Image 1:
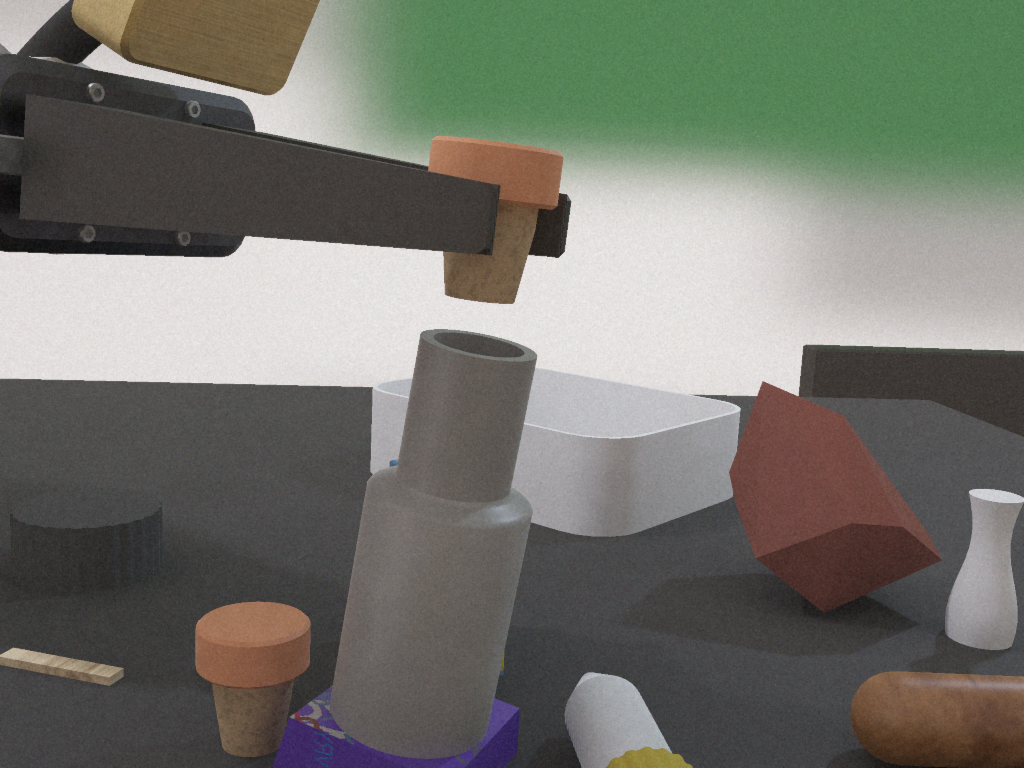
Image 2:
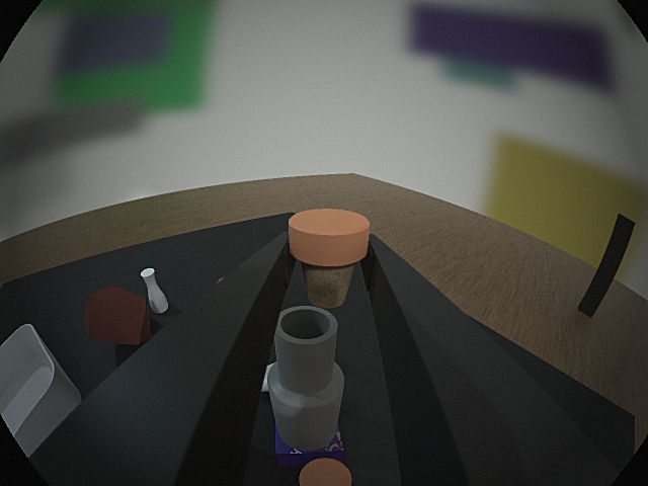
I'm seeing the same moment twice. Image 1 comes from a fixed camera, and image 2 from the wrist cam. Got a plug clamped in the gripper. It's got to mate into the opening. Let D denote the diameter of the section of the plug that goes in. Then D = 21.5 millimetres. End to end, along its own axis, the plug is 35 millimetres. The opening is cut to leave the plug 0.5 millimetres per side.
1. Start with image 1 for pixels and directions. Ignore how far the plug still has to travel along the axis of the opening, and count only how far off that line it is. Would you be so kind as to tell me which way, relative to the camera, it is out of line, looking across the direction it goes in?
Toward the camera
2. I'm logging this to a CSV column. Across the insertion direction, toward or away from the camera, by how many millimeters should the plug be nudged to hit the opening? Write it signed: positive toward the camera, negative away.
-9.5
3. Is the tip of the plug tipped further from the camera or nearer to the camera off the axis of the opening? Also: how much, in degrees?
Nearer, 4.1°
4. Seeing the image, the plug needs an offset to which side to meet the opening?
The right
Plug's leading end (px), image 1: [479, 298]
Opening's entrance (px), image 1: [478, 344]
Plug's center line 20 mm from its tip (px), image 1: [490, 211]
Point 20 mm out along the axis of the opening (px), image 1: [494, 263]
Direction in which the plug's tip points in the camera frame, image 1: [-0.12, 0.98, 0.16]
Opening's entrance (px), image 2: [305, 323]
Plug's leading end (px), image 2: [327, 296]
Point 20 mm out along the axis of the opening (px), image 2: [305, 284]
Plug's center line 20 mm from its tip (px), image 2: [328, 255]
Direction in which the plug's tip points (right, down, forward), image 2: [-0.03, 0.93, 0.37]
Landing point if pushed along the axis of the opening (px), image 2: [325, 319]
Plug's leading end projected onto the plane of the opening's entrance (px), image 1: [469, 351]
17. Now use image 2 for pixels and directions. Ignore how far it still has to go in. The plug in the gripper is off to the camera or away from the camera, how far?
Away from the camera, 3.0 mm.
